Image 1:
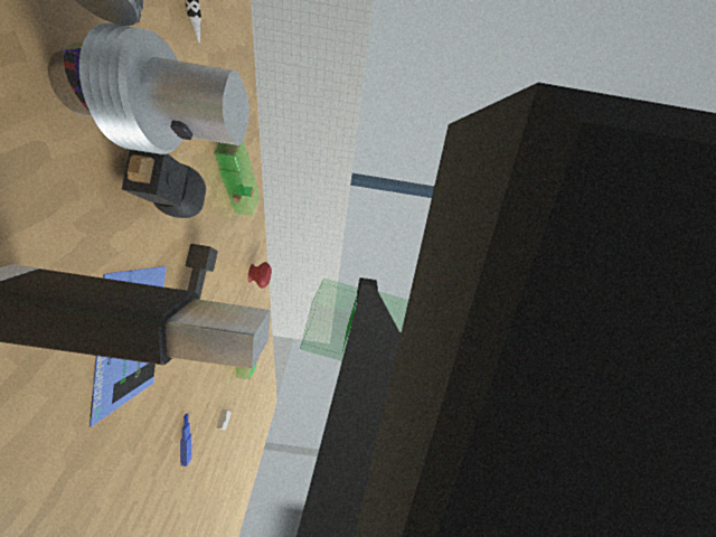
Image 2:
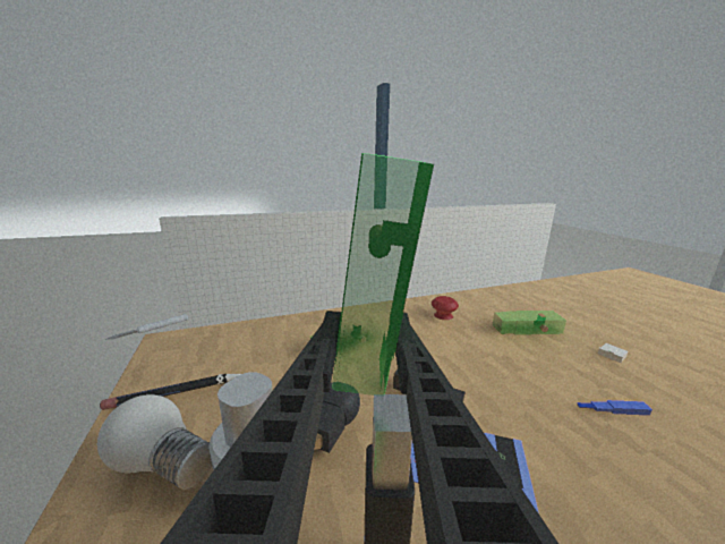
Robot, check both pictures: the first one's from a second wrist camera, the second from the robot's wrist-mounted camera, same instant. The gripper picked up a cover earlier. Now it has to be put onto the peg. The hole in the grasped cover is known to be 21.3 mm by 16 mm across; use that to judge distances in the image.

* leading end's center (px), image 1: (312, 311)
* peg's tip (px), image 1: (261, 337)
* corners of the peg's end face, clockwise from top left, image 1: (270, 308), (268, 340), (252, 370), (253, 334)
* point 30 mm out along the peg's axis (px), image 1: (341, 349)
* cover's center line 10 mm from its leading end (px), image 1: (338, 318)
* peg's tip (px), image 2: (392, 411)
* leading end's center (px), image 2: (359, 371)
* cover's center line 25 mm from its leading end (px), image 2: (368, 314)
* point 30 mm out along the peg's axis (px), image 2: (395, 345)
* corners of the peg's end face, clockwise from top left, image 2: (373, 394), (407, 394), (413, 432), (374, 430)
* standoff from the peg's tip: 17 mm
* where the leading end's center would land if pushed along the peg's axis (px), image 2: (358, 407)
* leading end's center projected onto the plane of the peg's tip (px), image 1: (265, 304)
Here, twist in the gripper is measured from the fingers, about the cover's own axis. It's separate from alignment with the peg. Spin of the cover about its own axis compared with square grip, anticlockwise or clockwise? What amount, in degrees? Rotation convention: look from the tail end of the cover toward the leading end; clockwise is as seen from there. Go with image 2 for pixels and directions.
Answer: 0°
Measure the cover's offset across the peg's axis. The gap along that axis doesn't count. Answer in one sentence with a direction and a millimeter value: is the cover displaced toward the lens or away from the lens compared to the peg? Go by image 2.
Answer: It is displaced 1 mm away from the lens.
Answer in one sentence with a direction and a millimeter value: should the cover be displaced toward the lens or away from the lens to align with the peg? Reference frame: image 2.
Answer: It should be displaced 1 mm toward the lens.
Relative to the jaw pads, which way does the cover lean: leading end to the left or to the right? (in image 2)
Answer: left
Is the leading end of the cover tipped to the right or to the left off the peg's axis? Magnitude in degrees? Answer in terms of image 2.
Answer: 7° left
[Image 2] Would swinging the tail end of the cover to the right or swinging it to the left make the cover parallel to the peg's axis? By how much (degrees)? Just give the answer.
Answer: 7° left
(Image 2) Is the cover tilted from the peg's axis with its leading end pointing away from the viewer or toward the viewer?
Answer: away
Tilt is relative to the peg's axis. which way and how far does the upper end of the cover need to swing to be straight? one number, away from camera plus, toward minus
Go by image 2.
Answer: +2°
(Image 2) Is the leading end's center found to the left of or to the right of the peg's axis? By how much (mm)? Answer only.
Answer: 13 mm left
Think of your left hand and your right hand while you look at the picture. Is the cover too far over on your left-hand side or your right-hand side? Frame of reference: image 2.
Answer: It's too far over on the left-hand side.
